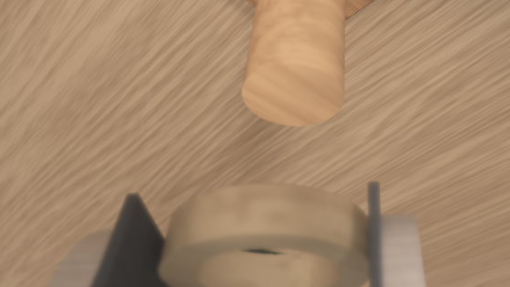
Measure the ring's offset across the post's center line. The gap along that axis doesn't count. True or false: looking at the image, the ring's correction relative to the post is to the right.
True
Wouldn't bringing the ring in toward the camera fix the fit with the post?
No
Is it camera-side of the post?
Yes.
